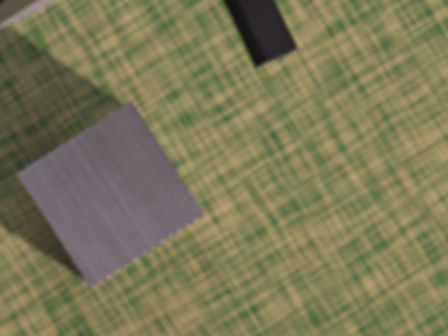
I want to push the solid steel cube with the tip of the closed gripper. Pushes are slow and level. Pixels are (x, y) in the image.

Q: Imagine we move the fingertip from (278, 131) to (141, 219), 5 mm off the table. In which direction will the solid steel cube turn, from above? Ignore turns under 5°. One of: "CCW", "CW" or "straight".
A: CW
